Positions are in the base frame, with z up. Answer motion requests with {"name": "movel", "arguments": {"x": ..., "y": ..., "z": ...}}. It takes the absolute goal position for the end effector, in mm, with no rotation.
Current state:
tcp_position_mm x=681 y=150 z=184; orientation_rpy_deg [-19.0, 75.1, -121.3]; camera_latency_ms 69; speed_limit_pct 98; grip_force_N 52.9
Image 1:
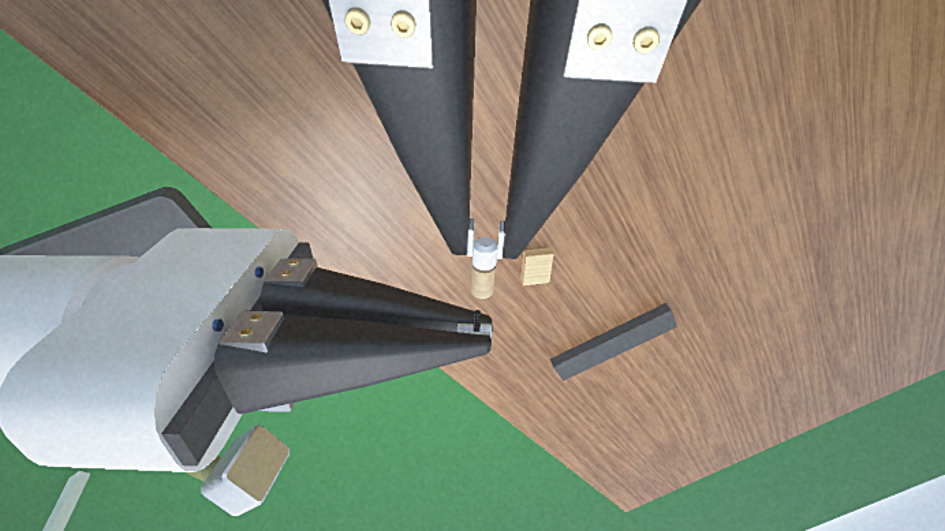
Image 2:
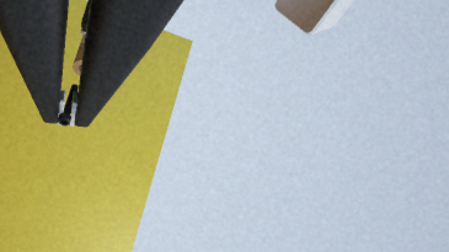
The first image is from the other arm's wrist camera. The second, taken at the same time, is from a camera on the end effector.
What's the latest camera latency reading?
69 ms
